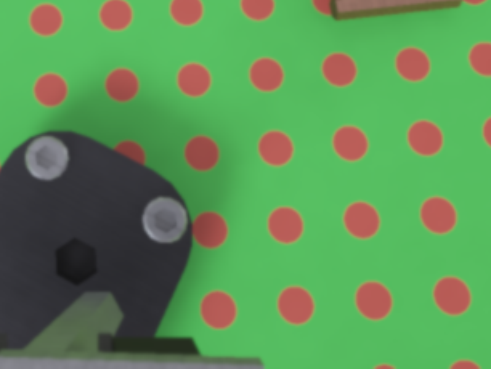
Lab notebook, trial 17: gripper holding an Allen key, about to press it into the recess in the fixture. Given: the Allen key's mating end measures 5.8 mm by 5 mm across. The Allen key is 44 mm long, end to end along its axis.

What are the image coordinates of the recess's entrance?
(76,261)
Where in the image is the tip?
(98,314)
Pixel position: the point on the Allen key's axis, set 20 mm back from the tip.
(78,342)
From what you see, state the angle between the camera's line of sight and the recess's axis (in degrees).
6
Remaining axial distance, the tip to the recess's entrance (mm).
Unclear when looking along the axis: roughly 16 to 29 mm. A side view would settle it.
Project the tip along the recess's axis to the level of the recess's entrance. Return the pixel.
(98,289)
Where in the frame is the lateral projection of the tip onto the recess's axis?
(72,280)
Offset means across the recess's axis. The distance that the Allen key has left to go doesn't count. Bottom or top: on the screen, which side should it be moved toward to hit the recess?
top
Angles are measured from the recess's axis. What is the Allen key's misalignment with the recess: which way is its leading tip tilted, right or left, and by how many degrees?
Right, 6 degrees
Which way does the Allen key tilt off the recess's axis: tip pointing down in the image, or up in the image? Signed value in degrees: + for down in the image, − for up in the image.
3
